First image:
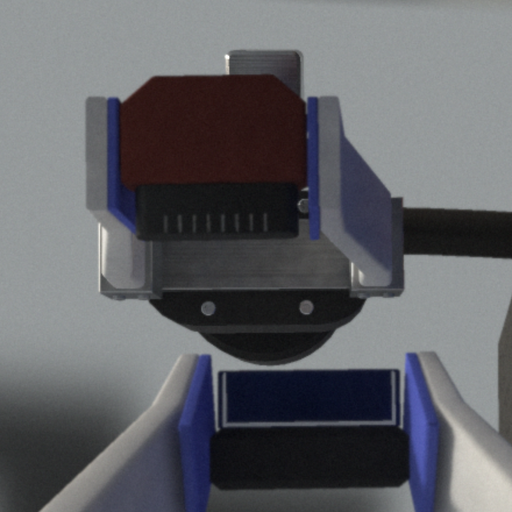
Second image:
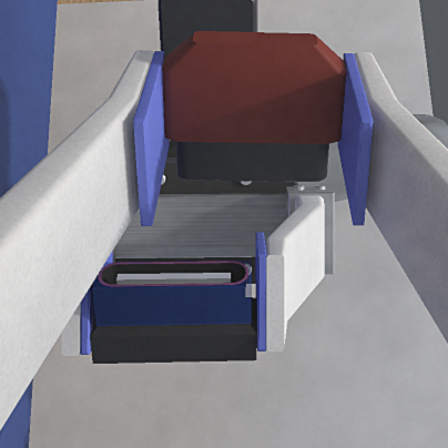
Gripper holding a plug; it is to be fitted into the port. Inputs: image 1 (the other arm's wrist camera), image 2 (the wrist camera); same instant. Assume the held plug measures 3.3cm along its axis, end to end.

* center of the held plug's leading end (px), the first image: (218, 237)
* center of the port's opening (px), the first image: (309, 370)
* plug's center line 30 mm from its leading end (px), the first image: (215, 94)
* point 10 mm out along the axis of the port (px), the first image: (308, 322)
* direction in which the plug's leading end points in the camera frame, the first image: [0.02, 1.00, -0.03]
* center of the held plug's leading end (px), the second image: (252, 173)
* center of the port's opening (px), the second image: (174, 273)
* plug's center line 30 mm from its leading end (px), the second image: (255, 50)
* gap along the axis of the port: 28 mm
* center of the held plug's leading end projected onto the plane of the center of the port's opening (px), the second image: (251, 272)
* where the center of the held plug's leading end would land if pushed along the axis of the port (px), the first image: (218, 371)
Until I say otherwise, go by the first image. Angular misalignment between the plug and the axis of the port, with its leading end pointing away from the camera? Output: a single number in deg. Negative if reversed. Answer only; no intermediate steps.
1
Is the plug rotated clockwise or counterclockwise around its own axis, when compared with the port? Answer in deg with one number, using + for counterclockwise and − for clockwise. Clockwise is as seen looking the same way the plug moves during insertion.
-1
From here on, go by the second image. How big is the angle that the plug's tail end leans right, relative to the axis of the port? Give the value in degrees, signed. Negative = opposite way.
1
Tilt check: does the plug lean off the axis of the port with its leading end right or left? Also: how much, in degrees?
left, 1°
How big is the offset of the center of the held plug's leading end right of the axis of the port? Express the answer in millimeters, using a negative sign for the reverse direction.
19
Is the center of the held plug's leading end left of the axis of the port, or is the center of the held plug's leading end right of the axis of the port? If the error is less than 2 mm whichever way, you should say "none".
right
